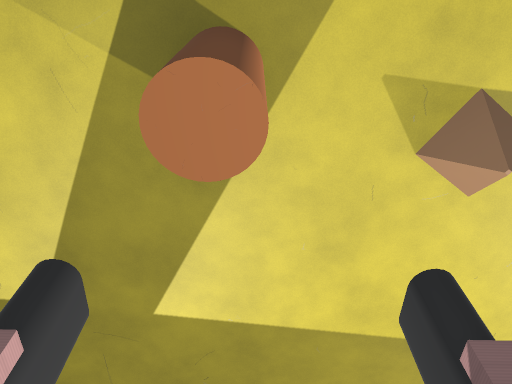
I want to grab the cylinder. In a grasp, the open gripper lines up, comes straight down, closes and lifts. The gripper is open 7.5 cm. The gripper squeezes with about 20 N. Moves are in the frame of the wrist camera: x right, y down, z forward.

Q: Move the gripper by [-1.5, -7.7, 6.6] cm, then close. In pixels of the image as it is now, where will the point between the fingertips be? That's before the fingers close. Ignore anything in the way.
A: [213, 62]

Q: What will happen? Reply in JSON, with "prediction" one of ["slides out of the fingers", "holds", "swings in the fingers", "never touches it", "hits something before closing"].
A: {"prediction": "holds"}
